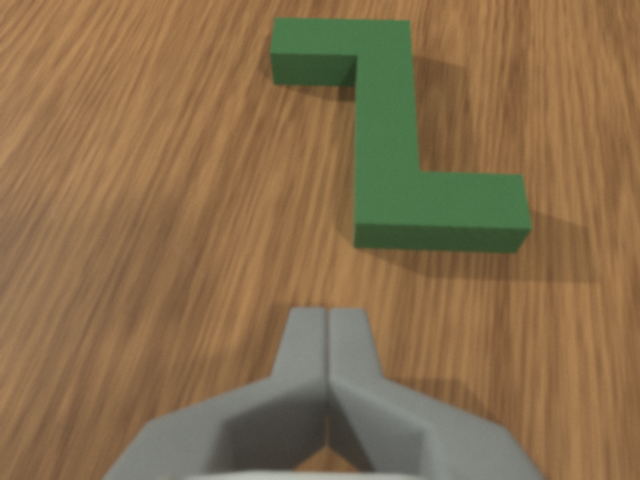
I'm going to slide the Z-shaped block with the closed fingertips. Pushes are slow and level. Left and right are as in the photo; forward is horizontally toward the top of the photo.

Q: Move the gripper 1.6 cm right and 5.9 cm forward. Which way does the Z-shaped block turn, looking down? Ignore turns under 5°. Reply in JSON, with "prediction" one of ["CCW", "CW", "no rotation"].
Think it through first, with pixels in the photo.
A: The push goes from (328, 341) to (382, 138).
In the photo, it goes mostly up.
The center of mass is at (384, 124). Projected to the push's height, it's at (384, 119).
The push's line passes through the center of mass.
Pushing up, through the center of mass, slides it with almost no turn.
Answer: {"prediction": "no rotation"}
